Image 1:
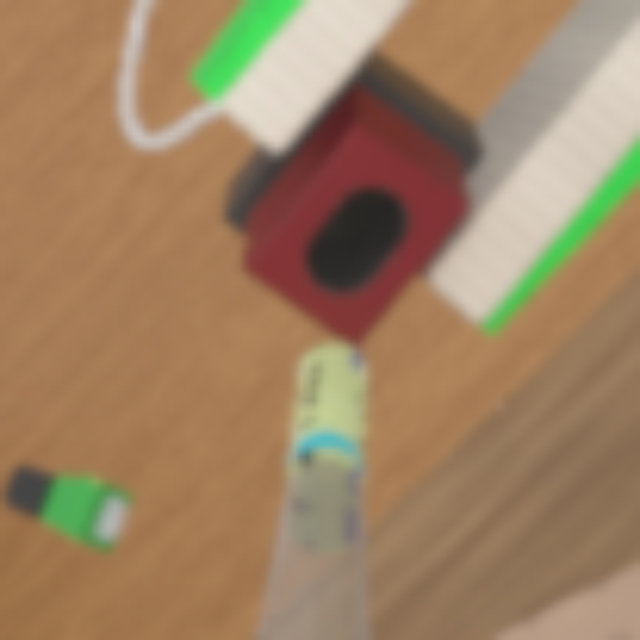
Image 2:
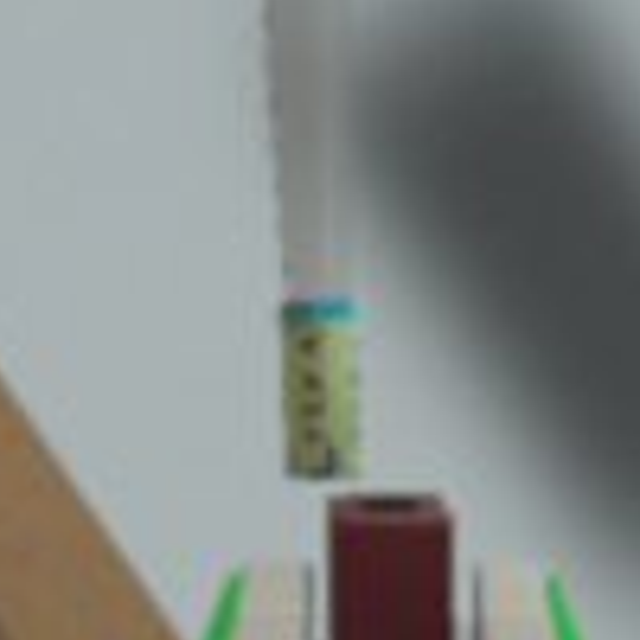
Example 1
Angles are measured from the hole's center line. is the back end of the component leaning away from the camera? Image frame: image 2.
yes
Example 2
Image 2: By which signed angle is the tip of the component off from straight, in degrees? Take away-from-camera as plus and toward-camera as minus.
-6°
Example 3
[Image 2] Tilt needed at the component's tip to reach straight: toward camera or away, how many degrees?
Away, 6°
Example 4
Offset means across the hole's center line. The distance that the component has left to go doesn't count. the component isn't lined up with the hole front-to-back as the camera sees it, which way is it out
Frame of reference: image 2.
back, away from the camera
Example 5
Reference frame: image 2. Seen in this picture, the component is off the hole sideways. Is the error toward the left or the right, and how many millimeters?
Toward the left, 6.0 mm
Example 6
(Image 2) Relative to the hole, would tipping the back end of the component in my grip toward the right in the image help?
Yes
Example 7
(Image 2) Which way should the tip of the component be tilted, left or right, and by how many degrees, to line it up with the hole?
Left, 2 degrees
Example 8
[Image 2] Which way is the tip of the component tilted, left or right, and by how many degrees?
Right, 2 degrees
